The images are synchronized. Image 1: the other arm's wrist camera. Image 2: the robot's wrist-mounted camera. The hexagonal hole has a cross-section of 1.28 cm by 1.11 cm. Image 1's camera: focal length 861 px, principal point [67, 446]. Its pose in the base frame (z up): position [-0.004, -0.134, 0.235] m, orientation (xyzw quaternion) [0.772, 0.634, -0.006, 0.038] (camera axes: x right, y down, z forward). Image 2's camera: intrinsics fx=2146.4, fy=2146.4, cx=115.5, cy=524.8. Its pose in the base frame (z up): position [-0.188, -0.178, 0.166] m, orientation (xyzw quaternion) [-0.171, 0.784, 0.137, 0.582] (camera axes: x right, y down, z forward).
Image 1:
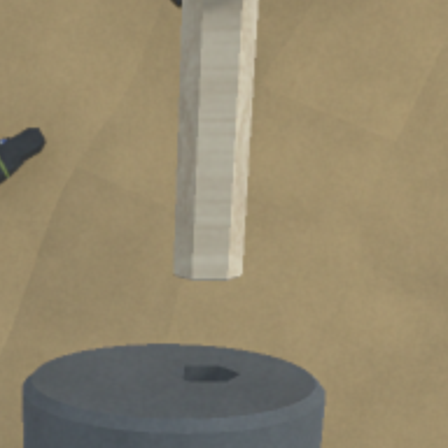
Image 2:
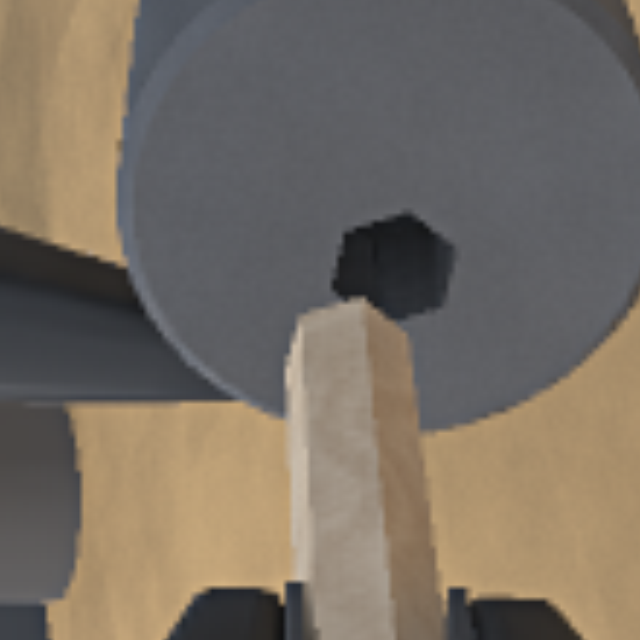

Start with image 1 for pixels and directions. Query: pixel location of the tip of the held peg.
[207, 277]
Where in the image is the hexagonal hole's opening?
[204, 373]
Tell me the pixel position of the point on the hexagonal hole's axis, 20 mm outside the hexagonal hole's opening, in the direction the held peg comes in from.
[209, 260]
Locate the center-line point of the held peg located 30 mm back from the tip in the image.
[216, 80]
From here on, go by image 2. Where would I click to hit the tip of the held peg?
[346, 348]
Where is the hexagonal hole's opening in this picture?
[394, 270]
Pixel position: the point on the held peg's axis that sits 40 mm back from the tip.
[368, 627]
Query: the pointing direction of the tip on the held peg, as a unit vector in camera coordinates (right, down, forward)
[0.05, -0.58, 0.81]
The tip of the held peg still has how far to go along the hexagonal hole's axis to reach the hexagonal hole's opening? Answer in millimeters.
18.0 mm
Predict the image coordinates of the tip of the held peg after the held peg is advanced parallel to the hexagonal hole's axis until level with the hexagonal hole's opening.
[339, 252]
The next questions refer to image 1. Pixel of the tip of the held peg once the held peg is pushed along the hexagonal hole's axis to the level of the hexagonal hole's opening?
[202, 382]
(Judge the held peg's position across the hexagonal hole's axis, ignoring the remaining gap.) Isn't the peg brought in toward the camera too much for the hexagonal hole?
Yes
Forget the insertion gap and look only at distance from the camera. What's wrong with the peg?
Too close to the camera.
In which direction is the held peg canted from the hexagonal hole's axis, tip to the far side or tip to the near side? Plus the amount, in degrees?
0°
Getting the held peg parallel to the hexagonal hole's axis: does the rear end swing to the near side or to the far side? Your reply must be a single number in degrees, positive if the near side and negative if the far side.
0
